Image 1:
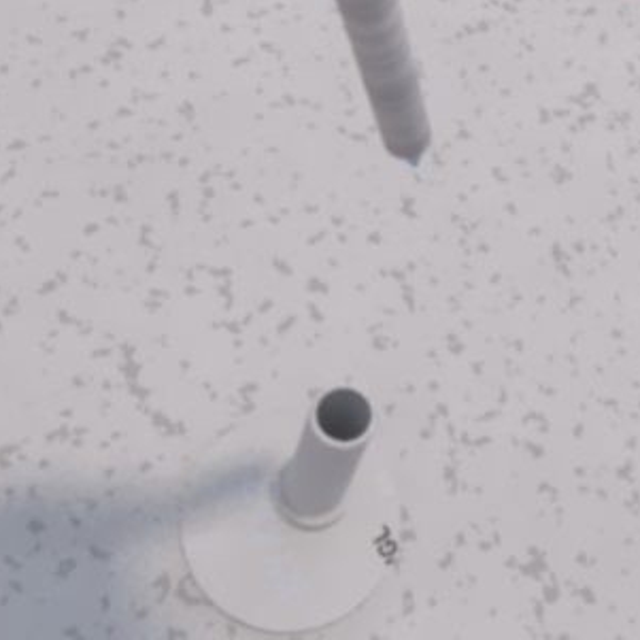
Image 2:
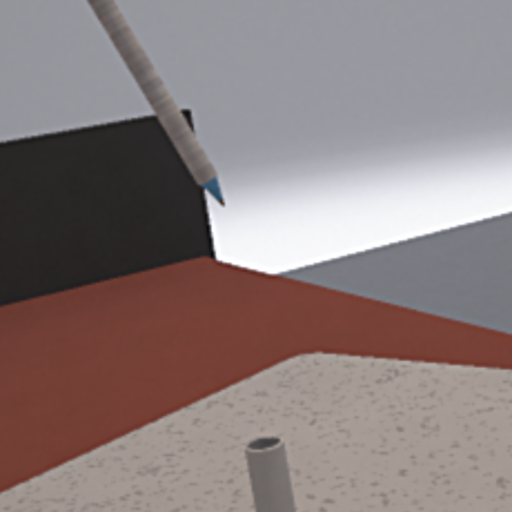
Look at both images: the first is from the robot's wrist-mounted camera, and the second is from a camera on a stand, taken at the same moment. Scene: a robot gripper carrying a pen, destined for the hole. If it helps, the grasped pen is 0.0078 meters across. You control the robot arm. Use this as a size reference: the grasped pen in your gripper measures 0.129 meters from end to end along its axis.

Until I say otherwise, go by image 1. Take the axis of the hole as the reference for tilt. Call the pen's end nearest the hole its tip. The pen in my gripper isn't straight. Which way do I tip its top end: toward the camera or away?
Away from the camera.

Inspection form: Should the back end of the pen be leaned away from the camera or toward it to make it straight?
The back end should be leaned 15.7° away from the camera.

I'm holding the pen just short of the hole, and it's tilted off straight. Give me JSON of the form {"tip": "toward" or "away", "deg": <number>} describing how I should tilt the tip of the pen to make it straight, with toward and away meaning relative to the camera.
{"tip": "toward", "deg": 15.7}

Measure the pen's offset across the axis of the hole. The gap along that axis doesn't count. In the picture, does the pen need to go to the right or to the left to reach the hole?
It needs to go to the right.

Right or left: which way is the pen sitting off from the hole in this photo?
left

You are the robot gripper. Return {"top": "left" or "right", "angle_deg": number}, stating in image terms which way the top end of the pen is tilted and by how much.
{"top": "left", "angle_deg": 14.0}

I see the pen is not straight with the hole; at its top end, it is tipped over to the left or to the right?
It is tipped to the left.

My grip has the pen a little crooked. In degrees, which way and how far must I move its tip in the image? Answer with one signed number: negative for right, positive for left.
14.0°

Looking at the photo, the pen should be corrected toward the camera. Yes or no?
Yes
